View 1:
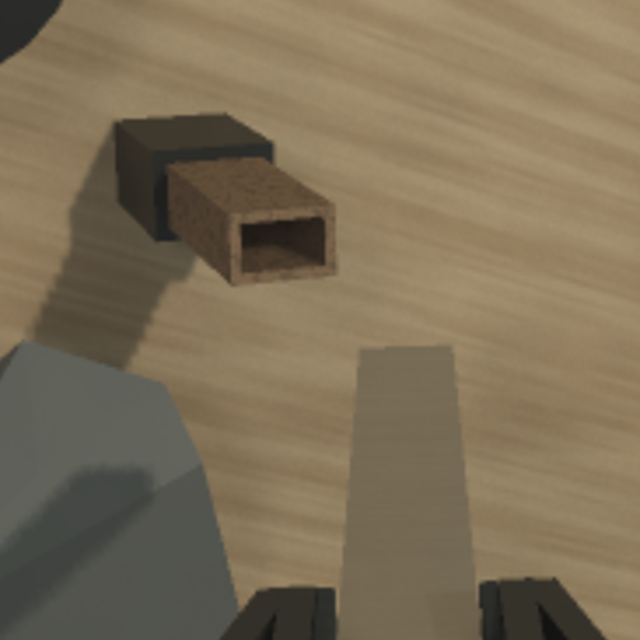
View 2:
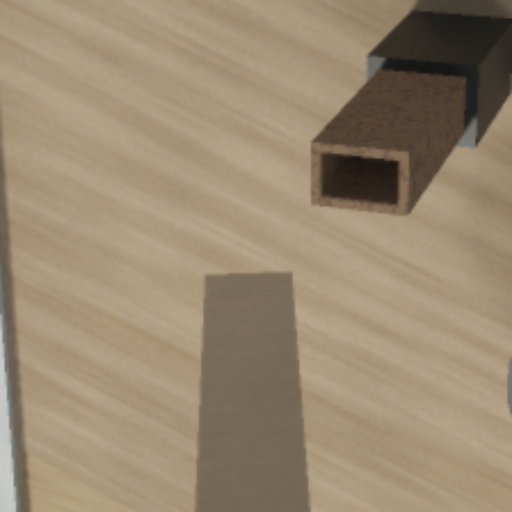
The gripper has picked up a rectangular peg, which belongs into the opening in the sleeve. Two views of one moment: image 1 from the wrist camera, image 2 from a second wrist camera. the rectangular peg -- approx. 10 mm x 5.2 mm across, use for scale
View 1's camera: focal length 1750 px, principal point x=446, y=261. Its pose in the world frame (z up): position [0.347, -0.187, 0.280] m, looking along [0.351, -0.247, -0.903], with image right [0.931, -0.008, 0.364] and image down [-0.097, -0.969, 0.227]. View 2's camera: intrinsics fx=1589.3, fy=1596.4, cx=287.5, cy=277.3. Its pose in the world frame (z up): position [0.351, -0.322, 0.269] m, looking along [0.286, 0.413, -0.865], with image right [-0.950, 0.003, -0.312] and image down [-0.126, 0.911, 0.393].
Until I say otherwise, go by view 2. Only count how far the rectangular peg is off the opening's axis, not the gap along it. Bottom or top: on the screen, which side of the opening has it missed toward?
top
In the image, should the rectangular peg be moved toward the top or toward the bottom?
Bottom
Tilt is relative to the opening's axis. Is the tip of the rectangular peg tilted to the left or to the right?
The tip is tilted to the left.
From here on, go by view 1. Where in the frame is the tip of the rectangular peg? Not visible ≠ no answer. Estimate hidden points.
x=406, y=368
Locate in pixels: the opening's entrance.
x=283, y=245
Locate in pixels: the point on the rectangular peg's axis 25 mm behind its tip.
x=407, y=450
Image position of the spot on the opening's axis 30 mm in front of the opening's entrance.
x=357, y=302
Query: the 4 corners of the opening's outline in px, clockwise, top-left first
x=240, y=224, x=324, y=216, x=326, y=265, x=242, y=274
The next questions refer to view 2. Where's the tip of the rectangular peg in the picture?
x=249, y=292
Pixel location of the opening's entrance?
x=359, y=179
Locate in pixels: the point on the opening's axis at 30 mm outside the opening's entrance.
x=293, y=261
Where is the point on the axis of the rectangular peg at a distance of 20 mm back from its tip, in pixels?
x=250, y=373
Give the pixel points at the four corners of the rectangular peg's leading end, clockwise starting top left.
x=209, y=276, x=288, y=273, x=288, y=307, x=210, y=310
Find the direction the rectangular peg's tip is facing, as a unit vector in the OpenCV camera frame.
[-0.03, -0.41, 0.91]
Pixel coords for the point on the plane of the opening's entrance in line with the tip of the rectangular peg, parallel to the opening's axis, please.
x=359, y=158
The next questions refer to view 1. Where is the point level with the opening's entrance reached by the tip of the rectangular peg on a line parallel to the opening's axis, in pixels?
x=284, y=267
